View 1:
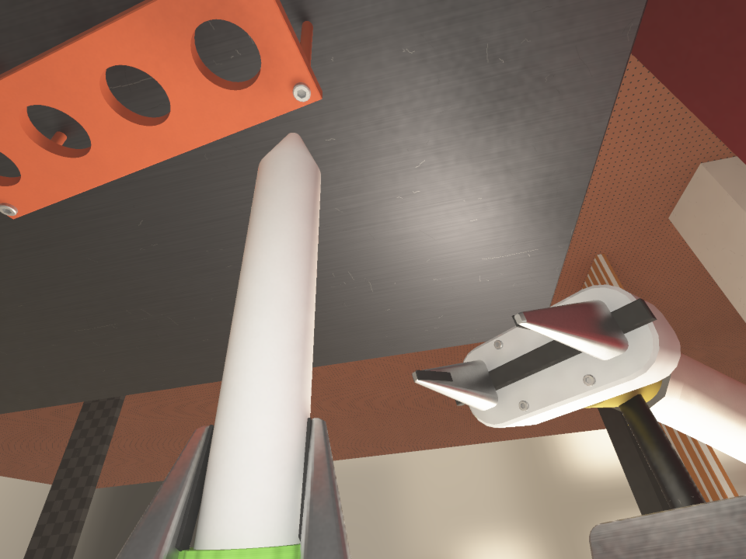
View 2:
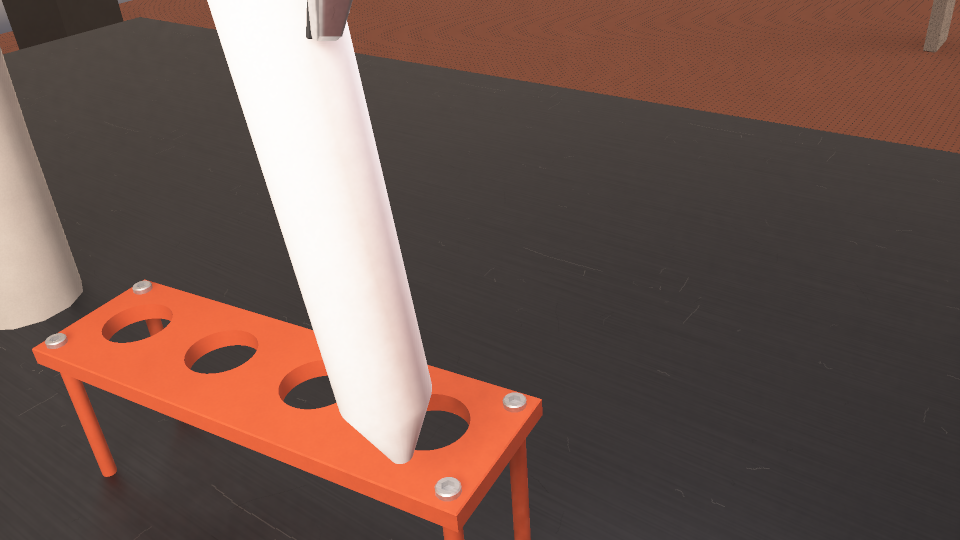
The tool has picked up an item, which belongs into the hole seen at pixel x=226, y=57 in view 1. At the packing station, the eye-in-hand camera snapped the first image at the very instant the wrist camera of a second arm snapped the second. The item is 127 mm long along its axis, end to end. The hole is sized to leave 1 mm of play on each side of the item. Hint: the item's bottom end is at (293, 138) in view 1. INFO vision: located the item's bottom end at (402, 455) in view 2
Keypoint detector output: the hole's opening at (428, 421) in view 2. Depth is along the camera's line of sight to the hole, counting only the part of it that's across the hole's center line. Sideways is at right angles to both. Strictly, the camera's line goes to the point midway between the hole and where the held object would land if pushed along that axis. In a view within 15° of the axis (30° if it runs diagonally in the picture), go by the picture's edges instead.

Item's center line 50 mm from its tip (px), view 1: (281, 251)
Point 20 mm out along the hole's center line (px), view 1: (216, 87)
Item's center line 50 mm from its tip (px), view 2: (351, 273)
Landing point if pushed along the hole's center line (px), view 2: (409, 503)
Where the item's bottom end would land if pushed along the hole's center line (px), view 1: (296, 115)
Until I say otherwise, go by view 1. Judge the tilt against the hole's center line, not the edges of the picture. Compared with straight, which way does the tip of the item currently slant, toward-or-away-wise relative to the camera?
Toward the camera
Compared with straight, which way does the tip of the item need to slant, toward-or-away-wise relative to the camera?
Away from the camera
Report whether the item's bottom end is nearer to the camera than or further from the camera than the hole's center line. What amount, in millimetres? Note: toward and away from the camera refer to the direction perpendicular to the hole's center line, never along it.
Further, 11.8 mm
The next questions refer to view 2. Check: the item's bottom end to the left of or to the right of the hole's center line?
Left
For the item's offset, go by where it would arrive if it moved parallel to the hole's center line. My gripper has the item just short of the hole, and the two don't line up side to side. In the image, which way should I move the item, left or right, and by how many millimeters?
Right, 7.6 mm
